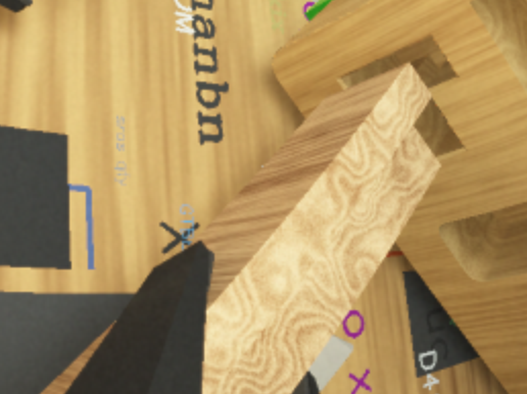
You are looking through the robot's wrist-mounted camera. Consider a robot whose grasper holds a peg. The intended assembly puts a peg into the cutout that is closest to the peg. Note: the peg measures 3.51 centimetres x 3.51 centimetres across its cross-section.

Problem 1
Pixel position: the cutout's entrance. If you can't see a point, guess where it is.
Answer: (415,108)
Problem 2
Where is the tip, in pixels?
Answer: (398,123)
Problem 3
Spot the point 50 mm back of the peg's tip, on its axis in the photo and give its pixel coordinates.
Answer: (316,235)
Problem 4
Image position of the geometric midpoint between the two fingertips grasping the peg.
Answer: (236,323)
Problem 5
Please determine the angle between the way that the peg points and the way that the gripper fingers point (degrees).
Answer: 43°
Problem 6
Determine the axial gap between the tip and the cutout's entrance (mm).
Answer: 6 mm
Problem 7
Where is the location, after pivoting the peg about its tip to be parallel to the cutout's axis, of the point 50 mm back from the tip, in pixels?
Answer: (319,232)
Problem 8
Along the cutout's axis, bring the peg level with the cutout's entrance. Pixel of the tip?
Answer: (406,112)
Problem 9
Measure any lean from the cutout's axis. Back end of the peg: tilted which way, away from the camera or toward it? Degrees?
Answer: Away from the camera, 2°
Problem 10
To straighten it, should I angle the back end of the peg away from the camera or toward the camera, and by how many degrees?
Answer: Toward the camera, 2 degrees
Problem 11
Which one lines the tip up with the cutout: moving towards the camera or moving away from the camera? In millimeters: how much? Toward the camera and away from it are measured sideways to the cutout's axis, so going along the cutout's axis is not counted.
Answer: towards, 3 mm
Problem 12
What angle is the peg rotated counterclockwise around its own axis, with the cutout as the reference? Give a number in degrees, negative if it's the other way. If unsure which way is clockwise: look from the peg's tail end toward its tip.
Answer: 0
